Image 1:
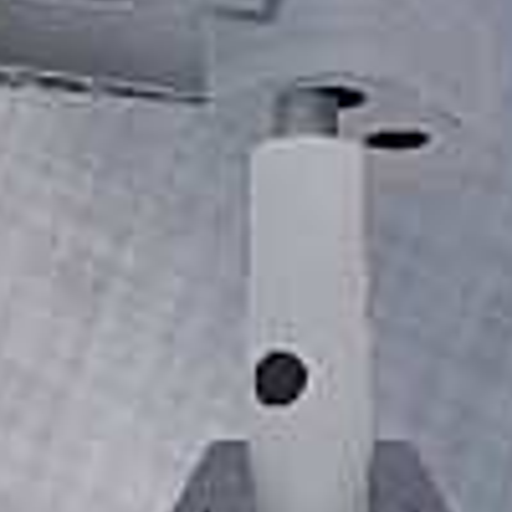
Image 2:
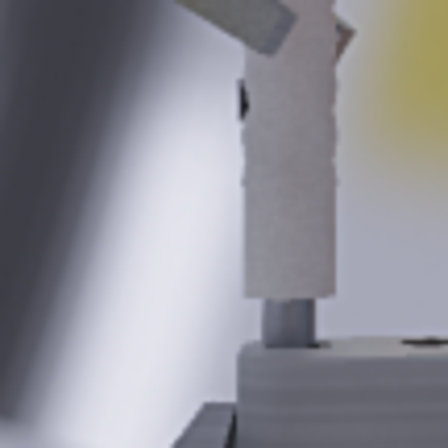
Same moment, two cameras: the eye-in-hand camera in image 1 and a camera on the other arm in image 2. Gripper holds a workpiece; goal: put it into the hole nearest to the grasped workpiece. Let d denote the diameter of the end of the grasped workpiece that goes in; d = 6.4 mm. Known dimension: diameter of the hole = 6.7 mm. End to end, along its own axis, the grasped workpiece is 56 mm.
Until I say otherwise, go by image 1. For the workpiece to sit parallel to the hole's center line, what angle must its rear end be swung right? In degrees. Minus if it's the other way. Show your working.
Leading end at [305, 99]
30 mm back along its center line: [309, 398]
If it were straight, that would be at [309, 398]
The difference has a component of 0.0 px right
At about 10.53 px/mm, that's 0.0 / 10.53 = 0.0 mm
Its rear end leans asin(0.0 / 30) = 0° that way
So: 0
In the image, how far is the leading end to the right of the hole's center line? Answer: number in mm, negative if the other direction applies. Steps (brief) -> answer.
Leading end at [305, 99], hole at [330, 99]
Gap along the axis ≈ 0.2 mm
Pushed straight in, it lands at [305, 98]
Its miss has a component of 24.4 px left
Scale that way ≈ 9.69 px/mm
Offset = 24.4 / 9.69 = 2.5 mm
So: -2.5
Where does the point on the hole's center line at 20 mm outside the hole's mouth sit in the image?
[333, 292]
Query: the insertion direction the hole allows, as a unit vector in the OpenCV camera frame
[0.00, -0.90, 0.43]
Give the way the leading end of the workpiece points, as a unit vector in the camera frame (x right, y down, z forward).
[0.00, -0.91, 0.42]
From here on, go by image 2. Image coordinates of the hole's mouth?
[301, 344]
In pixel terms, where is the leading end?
[289, 345]
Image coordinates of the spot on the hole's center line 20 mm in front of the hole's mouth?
[300, 176]
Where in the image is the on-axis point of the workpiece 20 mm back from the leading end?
[289, 174]
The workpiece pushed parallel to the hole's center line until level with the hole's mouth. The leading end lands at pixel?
[289, 347]
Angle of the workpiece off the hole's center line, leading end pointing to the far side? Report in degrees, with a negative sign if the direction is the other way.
0
